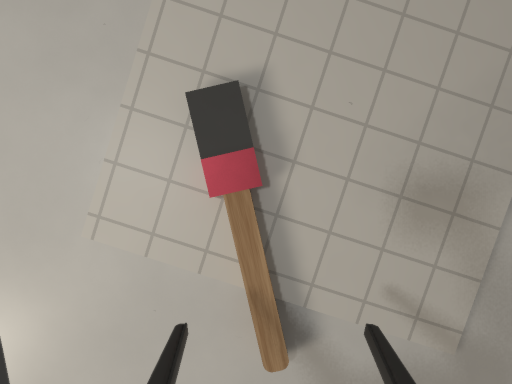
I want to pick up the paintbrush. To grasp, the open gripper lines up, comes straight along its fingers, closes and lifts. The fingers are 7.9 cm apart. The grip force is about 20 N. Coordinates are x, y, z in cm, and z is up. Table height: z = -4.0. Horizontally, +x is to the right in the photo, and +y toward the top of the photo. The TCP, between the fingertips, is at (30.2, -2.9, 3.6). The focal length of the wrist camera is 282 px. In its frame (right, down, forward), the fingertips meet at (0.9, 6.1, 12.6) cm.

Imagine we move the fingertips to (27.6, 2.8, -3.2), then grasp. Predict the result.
It's held firmly, and lifts cleanly.

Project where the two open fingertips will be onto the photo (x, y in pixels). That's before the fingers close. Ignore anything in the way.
(172, 193) and (288, 194)

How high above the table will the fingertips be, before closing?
0.8 cm

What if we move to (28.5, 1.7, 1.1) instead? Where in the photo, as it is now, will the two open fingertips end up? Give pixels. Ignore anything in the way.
(167, 217) and (316, 218)
